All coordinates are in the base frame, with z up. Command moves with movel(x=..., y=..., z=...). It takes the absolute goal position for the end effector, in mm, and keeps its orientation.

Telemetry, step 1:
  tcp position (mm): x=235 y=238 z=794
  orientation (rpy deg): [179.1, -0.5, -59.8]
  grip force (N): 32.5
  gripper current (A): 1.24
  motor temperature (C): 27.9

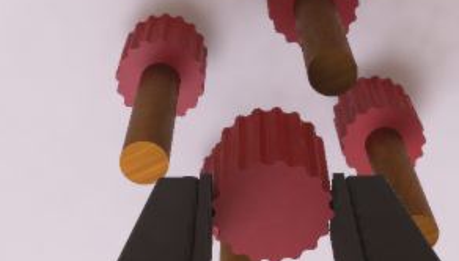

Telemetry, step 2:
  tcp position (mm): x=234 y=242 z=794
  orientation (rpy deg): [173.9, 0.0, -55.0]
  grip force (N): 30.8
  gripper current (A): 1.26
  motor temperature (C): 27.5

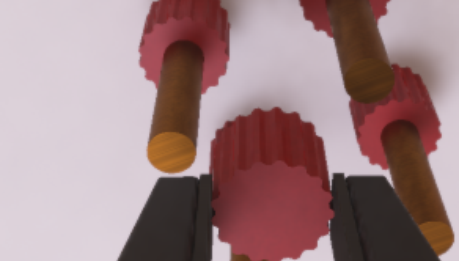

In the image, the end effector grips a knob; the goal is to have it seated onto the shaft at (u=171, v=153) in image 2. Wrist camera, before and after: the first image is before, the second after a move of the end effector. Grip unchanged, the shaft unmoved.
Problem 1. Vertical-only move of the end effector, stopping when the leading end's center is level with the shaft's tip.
movel(x=234, y=242, z=792)
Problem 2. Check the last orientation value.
[173.9, 0.0, -55.0]
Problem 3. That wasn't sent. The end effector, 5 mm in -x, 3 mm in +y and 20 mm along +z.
movel(x=229, y=245, z=814)
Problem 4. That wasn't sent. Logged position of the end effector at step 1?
x=235 y=238 z=794
